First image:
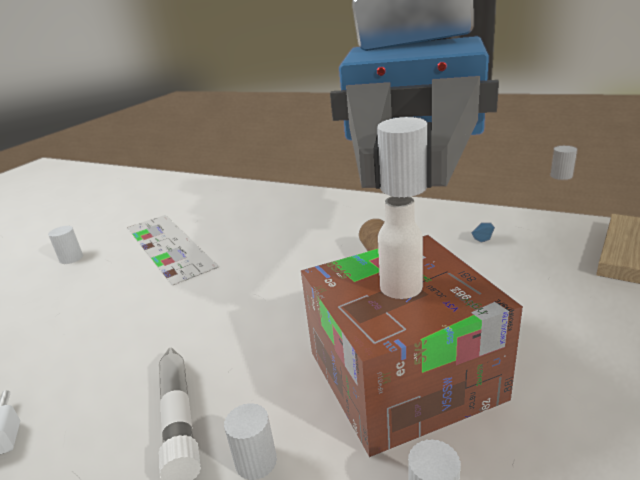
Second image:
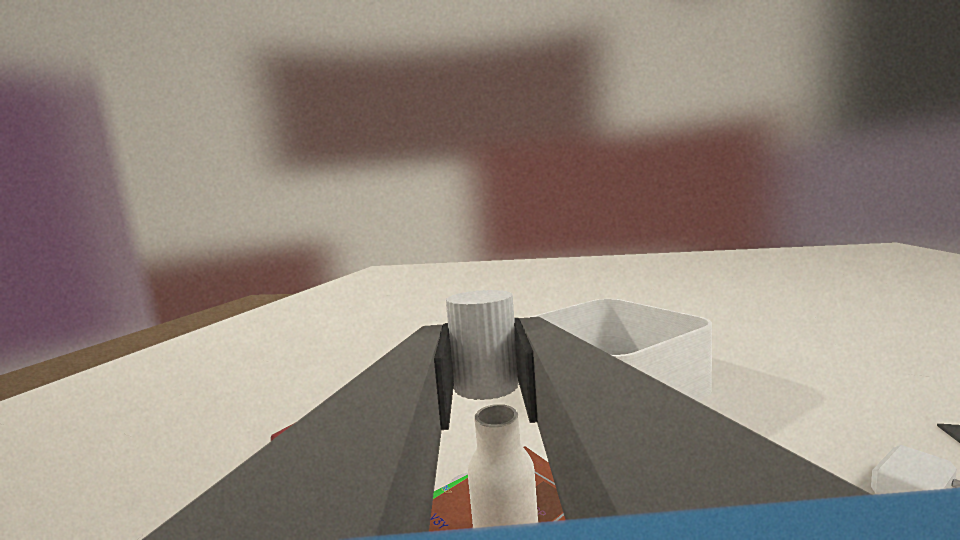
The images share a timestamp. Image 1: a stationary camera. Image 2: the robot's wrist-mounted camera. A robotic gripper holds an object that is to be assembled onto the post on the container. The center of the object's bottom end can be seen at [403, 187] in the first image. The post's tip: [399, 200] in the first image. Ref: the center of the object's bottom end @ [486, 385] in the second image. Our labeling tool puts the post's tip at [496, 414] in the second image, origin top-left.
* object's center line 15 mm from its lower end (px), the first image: [402, 154]
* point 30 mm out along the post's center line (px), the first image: [397, 134]
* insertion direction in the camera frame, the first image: [0.10, 0.87, 0.48]
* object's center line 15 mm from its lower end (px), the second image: [482, 337]
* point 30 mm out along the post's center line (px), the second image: [487, 318]
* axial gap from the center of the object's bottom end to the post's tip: 7.9 mm
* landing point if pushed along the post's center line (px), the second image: [488, 409]
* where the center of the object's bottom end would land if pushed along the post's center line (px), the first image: [403, 203]
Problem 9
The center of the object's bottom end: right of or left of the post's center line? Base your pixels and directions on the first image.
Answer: right
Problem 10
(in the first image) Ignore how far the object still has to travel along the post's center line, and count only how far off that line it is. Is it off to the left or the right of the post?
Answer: right
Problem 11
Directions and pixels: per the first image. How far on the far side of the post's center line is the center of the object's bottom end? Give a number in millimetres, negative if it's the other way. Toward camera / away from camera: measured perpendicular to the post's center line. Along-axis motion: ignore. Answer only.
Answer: -3.5
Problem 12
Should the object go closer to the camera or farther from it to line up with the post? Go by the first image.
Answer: Farther
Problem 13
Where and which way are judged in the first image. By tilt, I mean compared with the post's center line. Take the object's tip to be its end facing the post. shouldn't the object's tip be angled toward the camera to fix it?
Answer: yes
